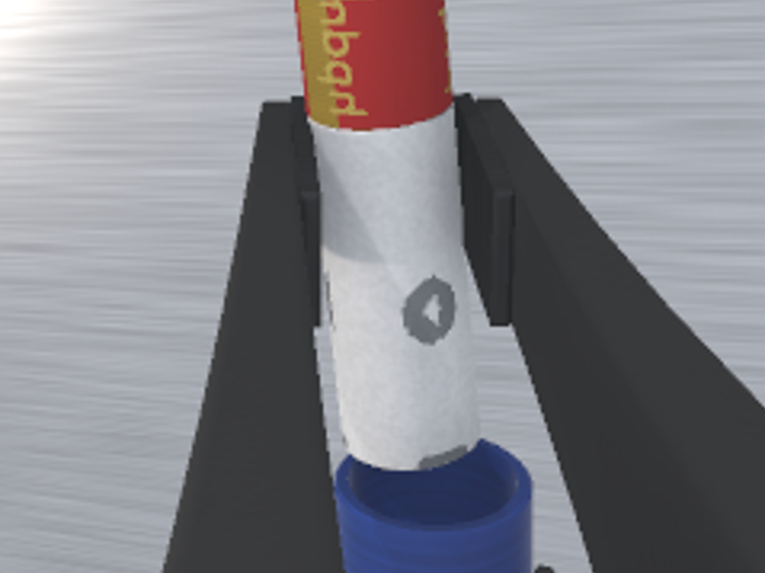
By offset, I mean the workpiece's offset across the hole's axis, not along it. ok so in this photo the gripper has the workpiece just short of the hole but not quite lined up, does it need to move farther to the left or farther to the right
farther to the right
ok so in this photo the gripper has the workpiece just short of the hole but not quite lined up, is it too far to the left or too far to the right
too far to the left
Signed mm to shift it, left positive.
-2.0 mm
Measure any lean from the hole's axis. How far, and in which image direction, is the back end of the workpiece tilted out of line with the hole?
4° to the left
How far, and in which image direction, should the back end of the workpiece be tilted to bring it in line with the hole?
4° to the right
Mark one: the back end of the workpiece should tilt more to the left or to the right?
right
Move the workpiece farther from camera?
No
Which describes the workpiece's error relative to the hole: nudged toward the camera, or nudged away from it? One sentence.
It's nudged away from the camera.
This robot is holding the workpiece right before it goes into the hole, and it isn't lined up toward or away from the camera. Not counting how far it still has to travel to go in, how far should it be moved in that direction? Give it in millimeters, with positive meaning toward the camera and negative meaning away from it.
+7.1 mm
